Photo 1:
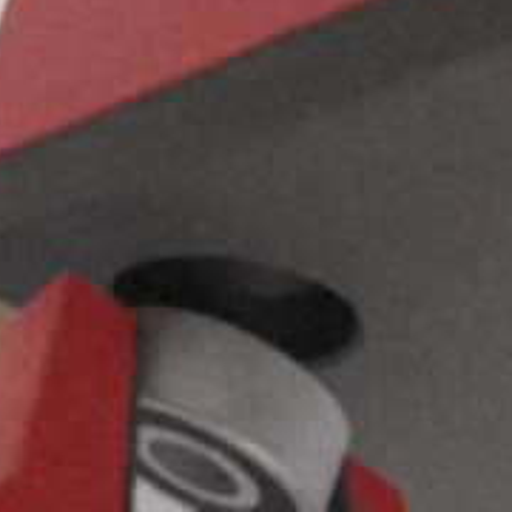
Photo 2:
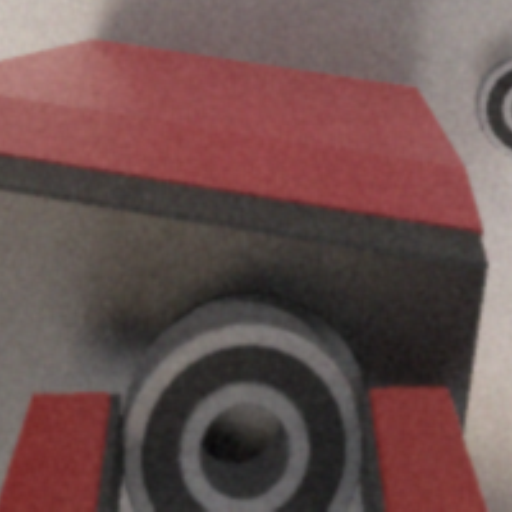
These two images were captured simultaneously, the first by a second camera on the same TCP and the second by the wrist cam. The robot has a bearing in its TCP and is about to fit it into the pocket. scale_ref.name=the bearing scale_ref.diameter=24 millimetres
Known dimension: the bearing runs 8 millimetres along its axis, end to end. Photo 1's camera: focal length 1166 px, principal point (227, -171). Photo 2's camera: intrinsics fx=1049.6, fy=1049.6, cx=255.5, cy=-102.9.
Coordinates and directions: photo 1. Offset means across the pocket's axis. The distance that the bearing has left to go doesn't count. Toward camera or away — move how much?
2 mm toward the camera.
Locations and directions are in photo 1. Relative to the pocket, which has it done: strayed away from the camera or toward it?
away
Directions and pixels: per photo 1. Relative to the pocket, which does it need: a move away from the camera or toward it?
toward
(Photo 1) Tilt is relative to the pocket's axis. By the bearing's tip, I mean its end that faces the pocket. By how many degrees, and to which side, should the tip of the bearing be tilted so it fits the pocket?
16° to the left
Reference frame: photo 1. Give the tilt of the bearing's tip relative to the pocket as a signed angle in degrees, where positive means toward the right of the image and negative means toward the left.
+16°
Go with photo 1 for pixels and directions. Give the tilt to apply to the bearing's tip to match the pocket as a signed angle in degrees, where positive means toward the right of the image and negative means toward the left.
-16°
